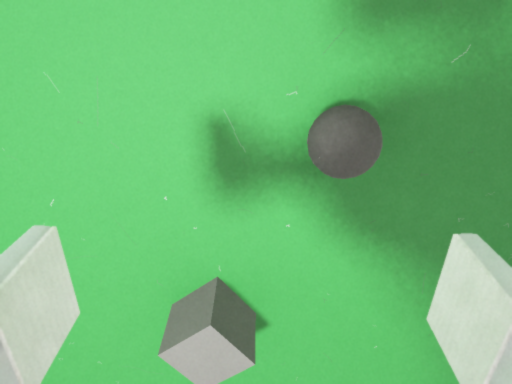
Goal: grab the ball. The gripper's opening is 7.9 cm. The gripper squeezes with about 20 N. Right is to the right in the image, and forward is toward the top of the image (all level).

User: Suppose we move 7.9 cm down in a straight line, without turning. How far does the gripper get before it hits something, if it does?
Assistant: About 7.0 cm
